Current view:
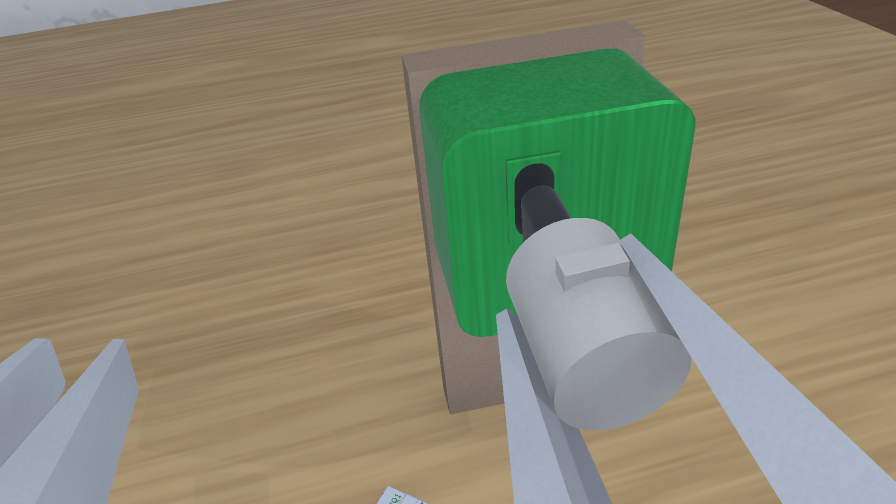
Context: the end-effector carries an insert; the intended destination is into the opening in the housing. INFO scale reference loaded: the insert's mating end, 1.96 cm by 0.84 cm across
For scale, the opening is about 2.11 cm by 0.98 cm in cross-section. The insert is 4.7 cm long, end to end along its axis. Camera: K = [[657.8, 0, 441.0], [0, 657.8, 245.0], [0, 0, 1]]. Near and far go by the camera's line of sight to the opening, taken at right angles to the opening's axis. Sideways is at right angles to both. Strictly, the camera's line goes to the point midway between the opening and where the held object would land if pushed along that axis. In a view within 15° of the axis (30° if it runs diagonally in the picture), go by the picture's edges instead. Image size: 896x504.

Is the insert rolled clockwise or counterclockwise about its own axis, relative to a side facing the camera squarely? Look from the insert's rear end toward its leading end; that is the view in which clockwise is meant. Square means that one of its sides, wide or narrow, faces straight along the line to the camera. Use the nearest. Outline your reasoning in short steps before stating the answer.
Across its leading end, its midline runs from x=521, y=222 to x=555, y=215
Square to the camera, that would run from x=523, y=226 to x=554, y=210
So it's rolled about 19° clockwise
Final answer: clockwise
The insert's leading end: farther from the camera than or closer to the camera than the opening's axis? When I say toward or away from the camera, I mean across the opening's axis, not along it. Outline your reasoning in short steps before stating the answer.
Leading end at x=538, y=218, opening at x=534, y=201
Gap along the axis ≈ 10.9 mm
Pushed straight in, it lands at x=525, y=193
Its miss has a component of 11.0 px closer to the camera
Scale that way ≈ 3.33 px/mm
Offset = 11.0 / 3.33 = 3.3 mm
Final answer: closer
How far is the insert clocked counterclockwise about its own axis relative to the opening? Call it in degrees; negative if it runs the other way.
3
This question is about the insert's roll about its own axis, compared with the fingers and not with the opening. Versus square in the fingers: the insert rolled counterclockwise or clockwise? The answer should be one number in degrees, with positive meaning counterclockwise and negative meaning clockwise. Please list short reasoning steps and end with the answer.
Across its leading end, its midline runs from x=521, y=222 to x=555, y=215
Square in the fingers, that would run from x=524, y=228 to x=554, y=209
So it's rolled about 27° clockwise
Final answer: -27
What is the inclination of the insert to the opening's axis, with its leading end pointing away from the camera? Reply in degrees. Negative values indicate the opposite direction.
-5
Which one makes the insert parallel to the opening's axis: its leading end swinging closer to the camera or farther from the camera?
farther
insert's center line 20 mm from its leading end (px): x=569, y=279
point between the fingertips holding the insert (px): x=575, y=290
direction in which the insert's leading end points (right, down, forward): [-0.20, -0.64, 0.74]
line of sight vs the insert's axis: 43°
